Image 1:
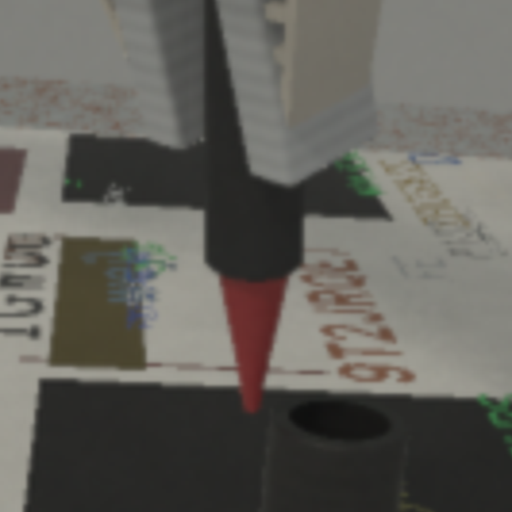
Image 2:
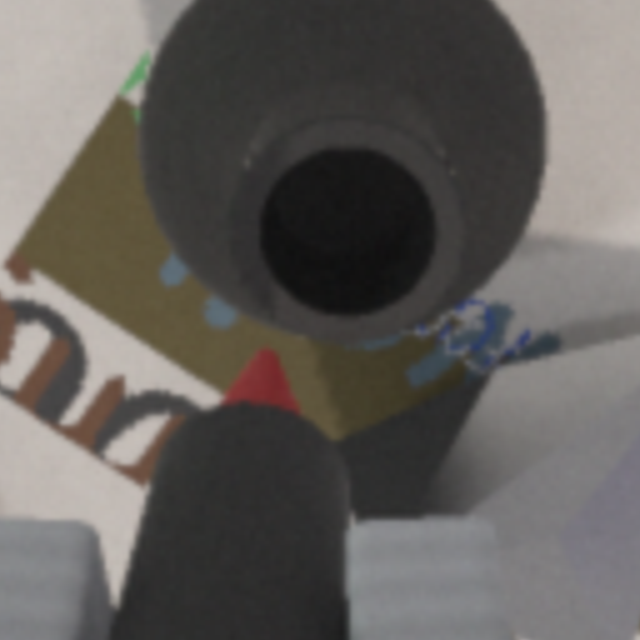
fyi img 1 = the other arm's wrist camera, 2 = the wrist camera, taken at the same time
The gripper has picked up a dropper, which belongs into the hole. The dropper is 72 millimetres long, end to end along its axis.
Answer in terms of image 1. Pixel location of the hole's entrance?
(340, 419)
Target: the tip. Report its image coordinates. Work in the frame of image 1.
(251, 408)
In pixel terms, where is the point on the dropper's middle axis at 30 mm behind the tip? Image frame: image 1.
(255, 198)
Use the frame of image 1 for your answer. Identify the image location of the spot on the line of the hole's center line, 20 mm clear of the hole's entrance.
(356, 283)
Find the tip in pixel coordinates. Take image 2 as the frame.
(266, 358)
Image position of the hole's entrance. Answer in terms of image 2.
(347, 232)
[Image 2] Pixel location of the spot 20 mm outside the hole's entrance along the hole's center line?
(351, 301)
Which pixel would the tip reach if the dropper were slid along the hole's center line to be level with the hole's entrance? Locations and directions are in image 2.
(267, 354)
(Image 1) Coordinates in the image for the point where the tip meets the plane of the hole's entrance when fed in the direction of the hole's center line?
(251, 417)
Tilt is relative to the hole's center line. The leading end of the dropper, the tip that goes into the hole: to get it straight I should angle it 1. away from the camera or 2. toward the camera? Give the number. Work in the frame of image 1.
2
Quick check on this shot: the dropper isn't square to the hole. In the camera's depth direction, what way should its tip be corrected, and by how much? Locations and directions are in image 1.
Toward the camera, 3°
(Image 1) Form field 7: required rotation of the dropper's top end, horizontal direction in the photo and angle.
Right, 4°
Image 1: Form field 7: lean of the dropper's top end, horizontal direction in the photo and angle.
Left, 4°
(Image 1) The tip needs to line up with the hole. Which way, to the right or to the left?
right
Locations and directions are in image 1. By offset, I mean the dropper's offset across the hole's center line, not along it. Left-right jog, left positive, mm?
-12.3 mm
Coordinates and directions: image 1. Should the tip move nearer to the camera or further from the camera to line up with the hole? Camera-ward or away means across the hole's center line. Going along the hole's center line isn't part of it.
further
